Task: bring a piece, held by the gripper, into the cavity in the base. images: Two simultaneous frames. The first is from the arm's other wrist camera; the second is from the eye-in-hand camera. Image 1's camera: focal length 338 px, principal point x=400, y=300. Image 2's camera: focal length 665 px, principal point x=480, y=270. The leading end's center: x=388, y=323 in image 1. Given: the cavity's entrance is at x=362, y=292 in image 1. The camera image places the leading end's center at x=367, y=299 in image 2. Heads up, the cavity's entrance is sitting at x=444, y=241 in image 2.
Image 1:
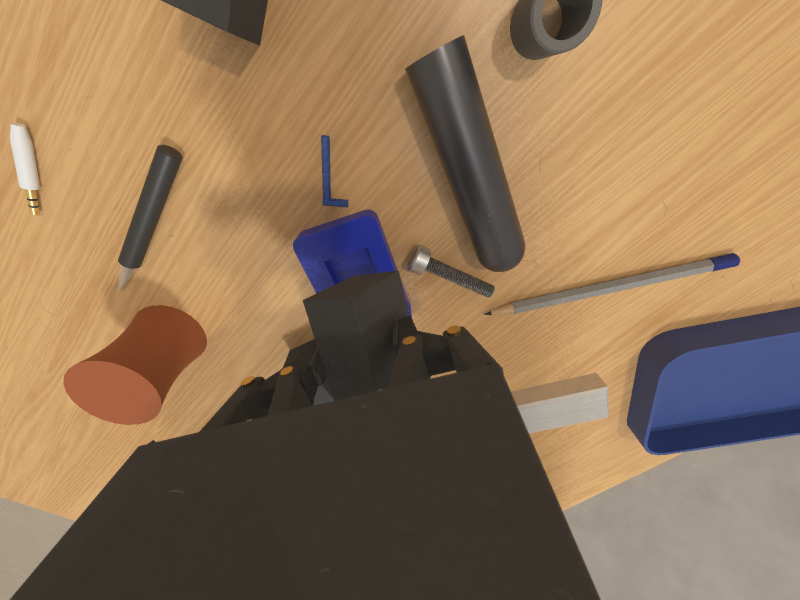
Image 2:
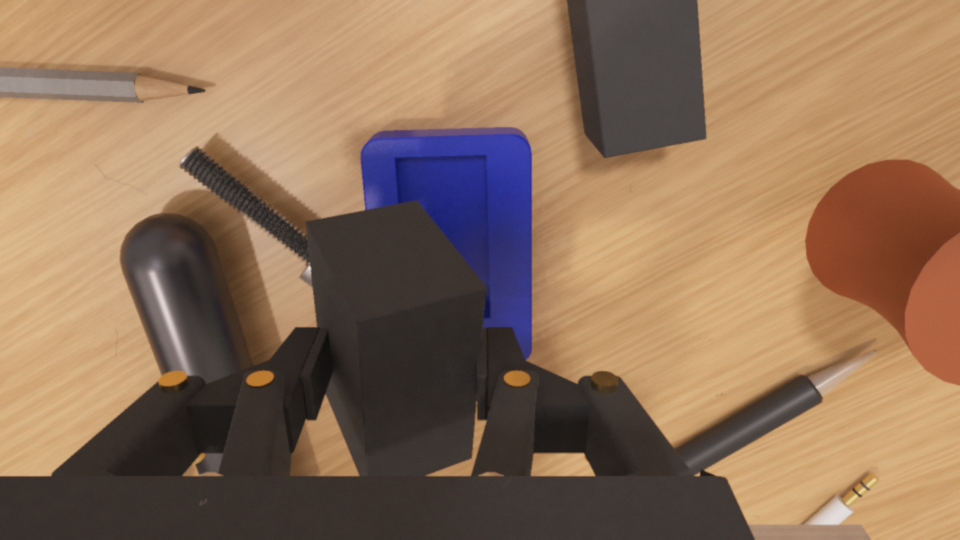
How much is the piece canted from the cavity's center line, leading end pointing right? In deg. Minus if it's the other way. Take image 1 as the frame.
31
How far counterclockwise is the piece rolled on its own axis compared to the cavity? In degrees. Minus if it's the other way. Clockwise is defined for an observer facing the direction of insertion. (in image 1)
-2
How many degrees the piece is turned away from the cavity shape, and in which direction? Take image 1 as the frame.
2° clockwise
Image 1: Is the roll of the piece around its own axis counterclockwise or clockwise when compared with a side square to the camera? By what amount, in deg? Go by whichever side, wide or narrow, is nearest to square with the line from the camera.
30° clockwise
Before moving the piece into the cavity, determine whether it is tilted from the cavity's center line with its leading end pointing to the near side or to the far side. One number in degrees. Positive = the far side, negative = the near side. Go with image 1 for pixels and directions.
4
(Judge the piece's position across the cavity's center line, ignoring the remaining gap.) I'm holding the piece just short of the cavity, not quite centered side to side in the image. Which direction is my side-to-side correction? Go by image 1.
Leftward.
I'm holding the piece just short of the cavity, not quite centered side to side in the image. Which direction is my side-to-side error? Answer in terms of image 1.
Rightward.
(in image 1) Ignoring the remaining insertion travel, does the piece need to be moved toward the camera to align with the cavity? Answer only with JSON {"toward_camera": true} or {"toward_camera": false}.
{"toward_camera": false}
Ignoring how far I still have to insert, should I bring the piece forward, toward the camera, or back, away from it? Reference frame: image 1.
I should bring it back.
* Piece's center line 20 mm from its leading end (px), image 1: x=363, y=343
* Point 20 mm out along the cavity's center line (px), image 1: x=359, y=312
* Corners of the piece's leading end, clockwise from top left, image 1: x=354, y=275, x=399, y=270, x=422, y=371, x=379, y=368
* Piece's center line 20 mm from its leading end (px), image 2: x=398, y=356
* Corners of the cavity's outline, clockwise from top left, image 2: x=394, y=157, x=486, y=154, x=490, y=318, x=407, y=320
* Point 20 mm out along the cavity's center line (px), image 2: x=440, y=267
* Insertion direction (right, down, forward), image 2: [0.00, -0.36, 0.93]
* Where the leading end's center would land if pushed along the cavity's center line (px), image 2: x=388, y=244
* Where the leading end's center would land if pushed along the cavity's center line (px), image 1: x=388, y=284
